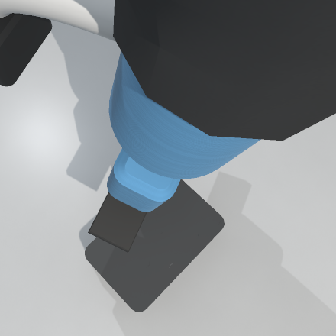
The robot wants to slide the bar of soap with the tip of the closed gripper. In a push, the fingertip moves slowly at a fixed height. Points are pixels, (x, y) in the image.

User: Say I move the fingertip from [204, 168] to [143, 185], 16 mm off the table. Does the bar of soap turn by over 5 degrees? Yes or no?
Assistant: Yes
